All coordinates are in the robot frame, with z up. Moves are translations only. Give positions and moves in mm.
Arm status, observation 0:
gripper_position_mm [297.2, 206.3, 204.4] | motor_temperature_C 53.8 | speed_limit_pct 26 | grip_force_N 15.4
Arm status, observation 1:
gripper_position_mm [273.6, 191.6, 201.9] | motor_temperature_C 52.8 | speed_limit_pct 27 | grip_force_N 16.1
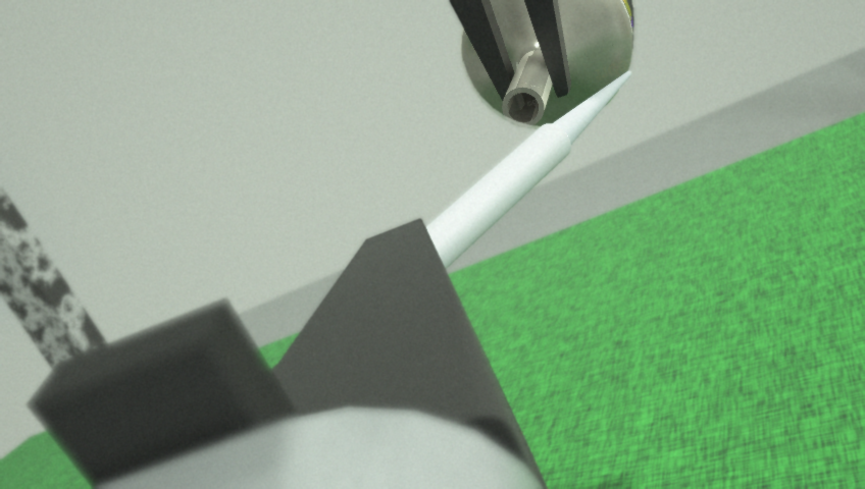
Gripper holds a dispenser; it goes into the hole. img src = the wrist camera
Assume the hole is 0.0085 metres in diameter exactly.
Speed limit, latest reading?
27%
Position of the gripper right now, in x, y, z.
[273.6, 191.6, 201.9]
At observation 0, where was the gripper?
[297.2, 206.3, 204.4]
